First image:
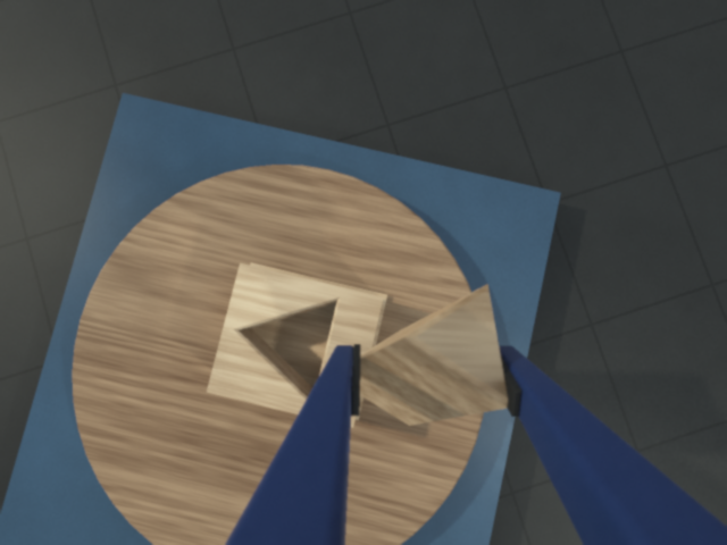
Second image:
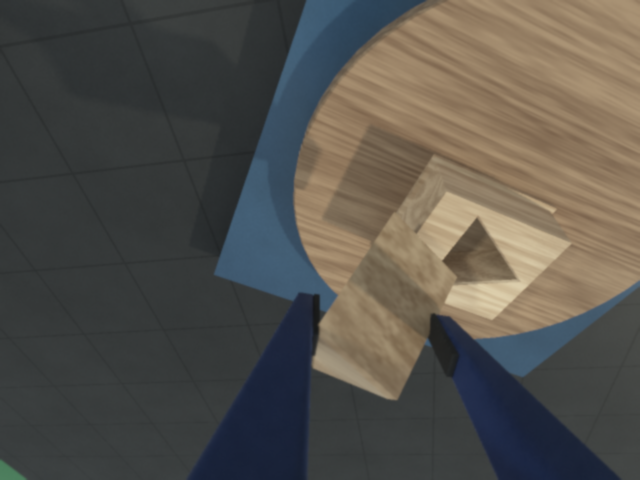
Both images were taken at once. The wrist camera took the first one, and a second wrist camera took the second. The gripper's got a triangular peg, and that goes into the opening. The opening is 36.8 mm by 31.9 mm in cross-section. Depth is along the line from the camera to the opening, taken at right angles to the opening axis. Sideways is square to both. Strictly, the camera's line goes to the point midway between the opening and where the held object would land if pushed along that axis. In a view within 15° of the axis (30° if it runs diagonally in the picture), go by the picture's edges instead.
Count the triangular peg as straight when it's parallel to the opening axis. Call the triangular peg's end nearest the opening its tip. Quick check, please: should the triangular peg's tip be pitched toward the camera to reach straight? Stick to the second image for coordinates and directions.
No
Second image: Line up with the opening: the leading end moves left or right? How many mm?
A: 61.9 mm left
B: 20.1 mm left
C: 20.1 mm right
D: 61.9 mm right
C
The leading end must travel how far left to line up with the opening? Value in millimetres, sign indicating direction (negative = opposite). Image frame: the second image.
-20.1
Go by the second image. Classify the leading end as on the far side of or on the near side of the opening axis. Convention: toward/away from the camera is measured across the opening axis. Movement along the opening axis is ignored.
Near side
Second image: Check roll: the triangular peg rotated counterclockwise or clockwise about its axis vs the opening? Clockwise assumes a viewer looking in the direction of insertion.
Counterclockwise
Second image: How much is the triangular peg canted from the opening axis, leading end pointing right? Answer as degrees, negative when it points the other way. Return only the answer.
31
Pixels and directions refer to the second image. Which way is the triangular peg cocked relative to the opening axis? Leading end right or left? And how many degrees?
Right, 31°
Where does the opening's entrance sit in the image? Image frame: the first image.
x=295, y=344
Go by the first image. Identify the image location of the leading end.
x=378, y=376
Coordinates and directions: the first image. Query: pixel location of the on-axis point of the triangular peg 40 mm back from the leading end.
x=449, y=348
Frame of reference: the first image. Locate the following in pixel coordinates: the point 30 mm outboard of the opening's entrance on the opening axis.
x=280, y=351
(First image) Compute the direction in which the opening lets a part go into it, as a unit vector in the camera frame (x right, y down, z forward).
[0.00, 0.09, 1.00]
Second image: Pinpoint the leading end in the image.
x=409, y=249
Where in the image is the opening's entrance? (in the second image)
x=472, y=263
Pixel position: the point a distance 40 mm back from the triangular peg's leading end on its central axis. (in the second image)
x=354, y=341
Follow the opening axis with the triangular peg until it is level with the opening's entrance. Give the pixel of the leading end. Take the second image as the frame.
x=406, y=231
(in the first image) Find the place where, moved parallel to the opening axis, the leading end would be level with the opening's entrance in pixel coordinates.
x=377, y=372
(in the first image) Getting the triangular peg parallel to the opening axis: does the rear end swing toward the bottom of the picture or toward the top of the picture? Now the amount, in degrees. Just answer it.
Down, 17°
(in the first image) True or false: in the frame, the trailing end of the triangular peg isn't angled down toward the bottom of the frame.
True
